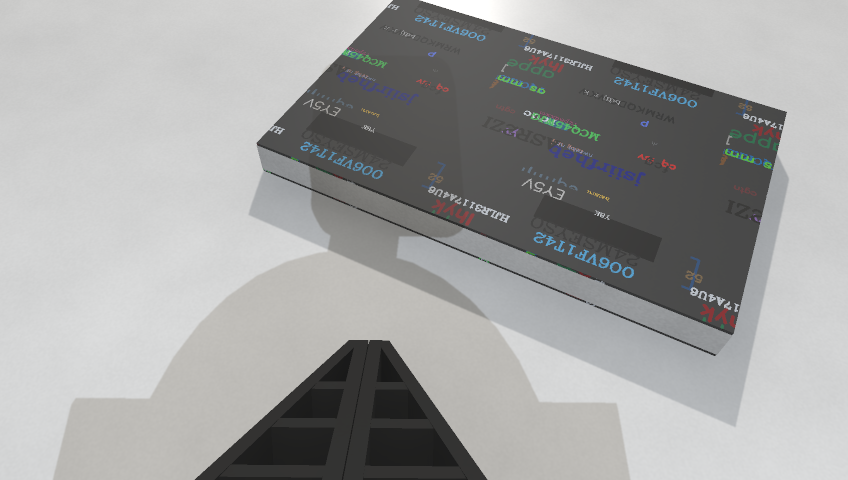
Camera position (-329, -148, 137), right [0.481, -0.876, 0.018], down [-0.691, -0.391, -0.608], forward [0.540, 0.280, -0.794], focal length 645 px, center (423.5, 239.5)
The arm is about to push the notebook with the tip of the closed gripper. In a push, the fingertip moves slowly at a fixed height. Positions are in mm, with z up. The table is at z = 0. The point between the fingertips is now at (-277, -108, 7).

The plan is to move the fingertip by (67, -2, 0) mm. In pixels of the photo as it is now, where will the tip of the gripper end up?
(500, 176)

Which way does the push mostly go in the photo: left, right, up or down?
up

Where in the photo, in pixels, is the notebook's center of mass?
(527, 141)

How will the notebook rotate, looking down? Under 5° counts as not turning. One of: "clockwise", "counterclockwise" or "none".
none
